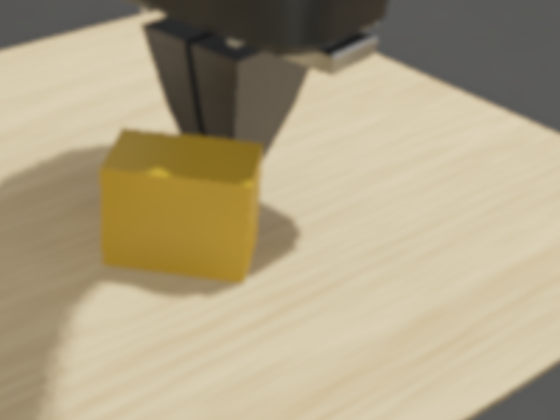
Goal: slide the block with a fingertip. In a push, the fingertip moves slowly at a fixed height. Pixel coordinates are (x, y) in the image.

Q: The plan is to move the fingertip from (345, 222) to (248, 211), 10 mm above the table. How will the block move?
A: It slides, and turns counterclockwise by about 20° (seen from above).

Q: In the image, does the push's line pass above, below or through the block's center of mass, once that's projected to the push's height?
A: Above it

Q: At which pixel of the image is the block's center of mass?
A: (182, 204)

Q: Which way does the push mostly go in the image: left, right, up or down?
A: left
